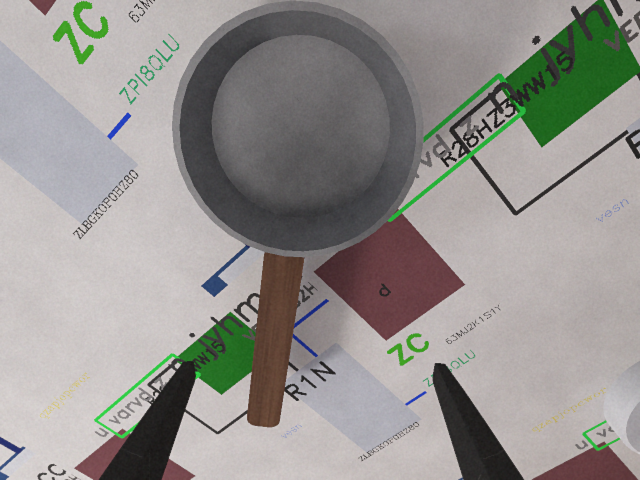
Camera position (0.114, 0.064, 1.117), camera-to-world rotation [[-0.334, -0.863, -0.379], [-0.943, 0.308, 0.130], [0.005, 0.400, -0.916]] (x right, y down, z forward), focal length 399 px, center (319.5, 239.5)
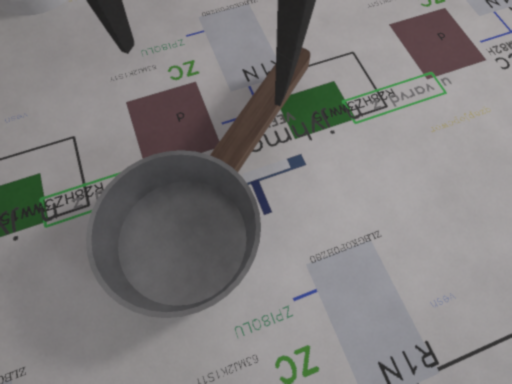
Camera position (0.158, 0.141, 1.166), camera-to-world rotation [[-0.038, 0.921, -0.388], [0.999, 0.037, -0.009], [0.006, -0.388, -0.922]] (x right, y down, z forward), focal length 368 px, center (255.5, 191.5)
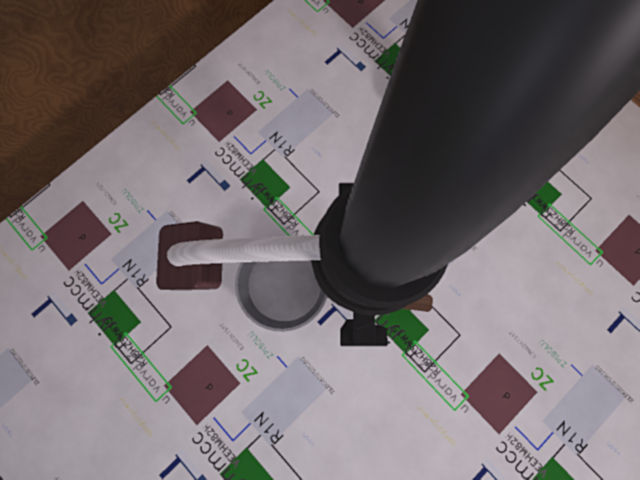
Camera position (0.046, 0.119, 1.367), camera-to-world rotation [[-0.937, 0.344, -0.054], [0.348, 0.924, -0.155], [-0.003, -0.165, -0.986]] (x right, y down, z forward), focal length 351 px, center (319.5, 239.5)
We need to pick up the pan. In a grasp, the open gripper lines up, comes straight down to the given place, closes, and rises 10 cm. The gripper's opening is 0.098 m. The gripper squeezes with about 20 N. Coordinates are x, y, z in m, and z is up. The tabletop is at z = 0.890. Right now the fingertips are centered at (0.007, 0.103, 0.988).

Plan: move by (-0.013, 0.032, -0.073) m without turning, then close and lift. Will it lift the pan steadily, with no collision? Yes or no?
No

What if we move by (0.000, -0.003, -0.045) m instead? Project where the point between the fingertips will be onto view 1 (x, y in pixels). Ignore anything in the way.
(320, 307)

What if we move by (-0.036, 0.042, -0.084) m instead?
(273, 337)

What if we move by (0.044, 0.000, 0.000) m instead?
(274, 282)

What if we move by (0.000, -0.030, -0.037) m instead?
(372, 300)

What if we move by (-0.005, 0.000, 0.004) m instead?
(318, 385)

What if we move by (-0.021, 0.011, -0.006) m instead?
(307, 401)

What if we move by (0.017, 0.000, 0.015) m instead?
(297, 362)

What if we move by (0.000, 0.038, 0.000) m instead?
(229, 394)
